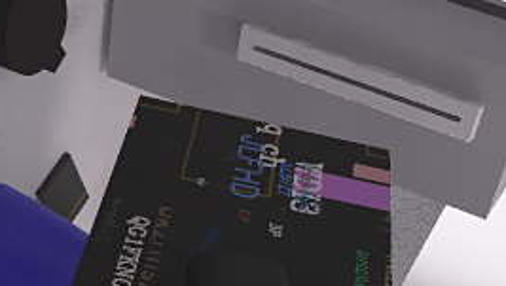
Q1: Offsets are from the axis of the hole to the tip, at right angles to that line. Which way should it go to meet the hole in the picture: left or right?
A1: Right
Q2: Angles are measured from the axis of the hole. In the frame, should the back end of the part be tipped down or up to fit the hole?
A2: up
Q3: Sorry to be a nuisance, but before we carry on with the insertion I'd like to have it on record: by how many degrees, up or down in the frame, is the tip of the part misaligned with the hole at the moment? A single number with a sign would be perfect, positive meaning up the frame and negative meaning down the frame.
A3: +13°
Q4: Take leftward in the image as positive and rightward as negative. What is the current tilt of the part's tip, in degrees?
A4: 20°
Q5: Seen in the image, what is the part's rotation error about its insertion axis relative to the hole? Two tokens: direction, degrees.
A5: clockwise 3
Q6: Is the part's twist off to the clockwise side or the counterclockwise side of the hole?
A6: clockwise
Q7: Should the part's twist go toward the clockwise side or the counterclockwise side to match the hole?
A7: counterclockwise
